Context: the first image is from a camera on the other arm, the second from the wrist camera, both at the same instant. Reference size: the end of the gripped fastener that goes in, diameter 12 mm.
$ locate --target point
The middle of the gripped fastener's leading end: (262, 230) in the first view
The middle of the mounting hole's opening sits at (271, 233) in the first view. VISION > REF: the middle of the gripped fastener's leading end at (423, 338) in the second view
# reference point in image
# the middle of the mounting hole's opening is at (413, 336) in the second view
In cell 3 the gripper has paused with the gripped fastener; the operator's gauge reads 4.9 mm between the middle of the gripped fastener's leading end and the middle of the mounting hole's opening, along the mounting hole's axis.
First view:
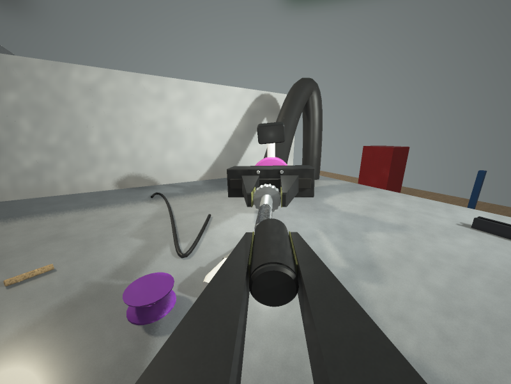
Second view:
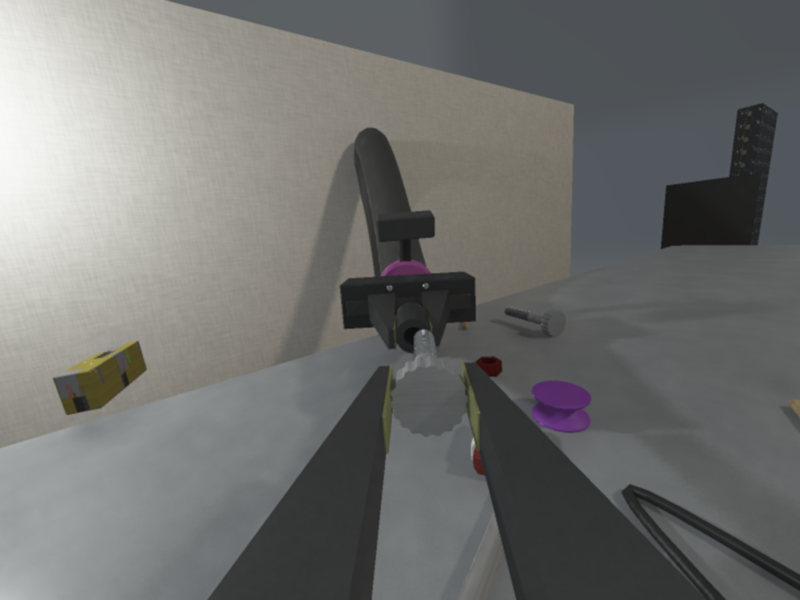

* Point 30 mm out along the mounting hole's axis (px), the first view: (270, 215)
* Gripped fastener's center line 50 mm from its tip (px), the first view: (266, 204)
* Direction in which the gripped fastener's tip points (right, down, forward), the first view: [-0.09, 0.29, -0.95]
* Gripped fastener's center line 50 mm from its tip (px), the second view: (426, 375)
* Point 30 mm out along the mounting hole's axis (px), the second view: (416, 354)
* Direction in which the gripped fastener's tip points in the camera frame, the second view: [0.03, -0.19, 0.98]
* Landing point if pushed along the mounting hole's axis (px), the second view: (423, 336)
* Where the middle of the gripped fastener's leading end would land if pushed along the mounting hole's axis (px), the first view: (262, 233)

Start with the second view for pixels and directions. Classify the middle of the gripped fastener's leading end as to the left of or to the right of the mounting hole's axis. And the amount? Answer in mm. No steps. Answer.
Right, 6 mm

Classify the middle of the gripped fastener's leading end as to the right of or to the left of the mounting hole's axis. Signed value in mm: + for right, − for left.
+6

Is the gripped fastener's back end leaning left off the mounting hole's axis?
Yes

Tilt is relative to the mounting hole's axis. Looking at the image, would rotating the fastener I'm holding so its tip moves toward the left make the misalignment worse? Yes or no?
No
